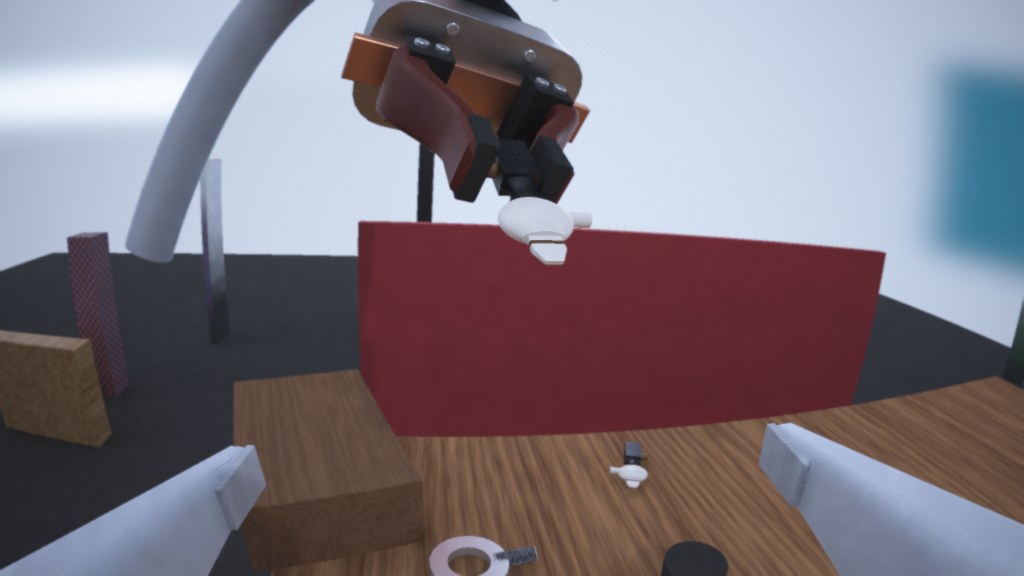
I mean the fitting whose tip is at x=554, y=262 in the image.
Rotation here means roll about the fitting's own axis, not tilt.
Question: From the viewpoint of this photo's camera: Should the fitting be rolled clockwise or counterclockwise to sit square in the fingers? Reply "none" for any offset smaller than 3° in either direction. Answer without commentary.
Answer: clockwise
